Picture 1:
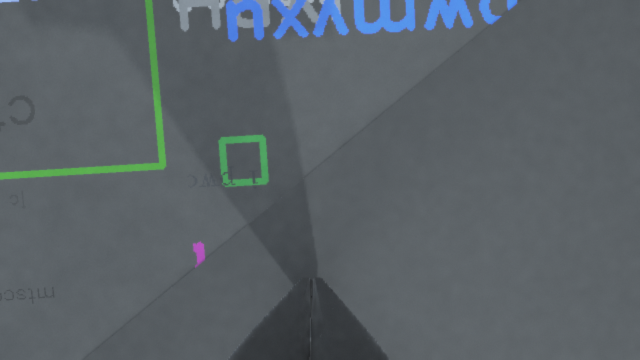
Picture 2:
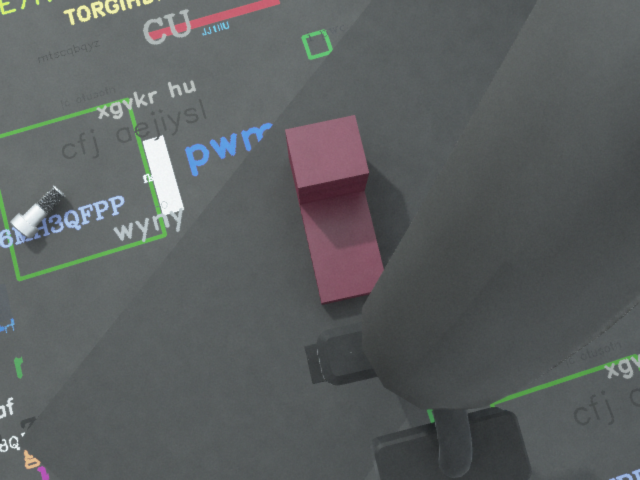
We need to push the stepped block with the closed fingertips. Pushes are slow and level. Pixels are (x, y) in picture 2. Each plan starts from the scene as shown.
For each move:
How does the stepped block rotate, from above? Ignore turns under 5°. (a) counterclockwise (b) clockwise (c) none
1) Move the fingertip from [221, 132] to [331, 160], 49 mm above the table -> b
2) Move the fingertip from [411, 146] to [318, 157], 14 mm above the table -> a
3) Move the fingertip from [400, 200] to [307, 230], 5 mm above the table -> b
